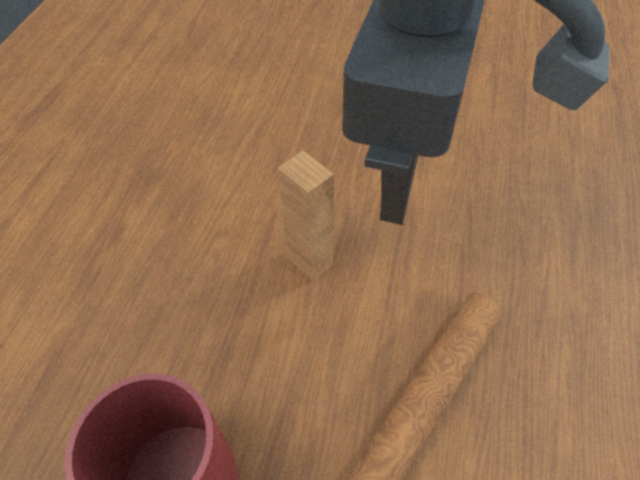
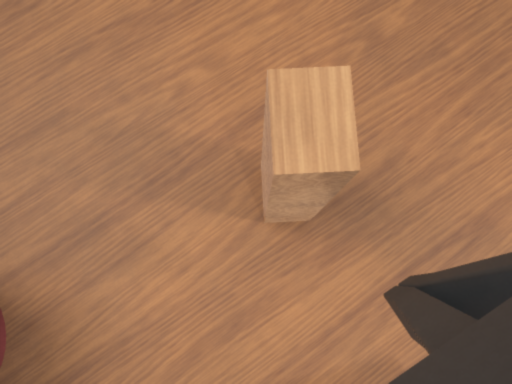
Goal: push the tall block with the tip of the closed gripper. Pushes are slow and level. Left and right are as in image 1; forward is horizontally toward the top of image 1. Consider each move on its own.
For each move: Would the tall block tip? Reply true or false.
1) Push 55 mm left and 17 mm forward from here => true
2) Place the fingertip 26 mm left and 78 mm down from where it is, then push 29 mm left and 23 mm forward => false
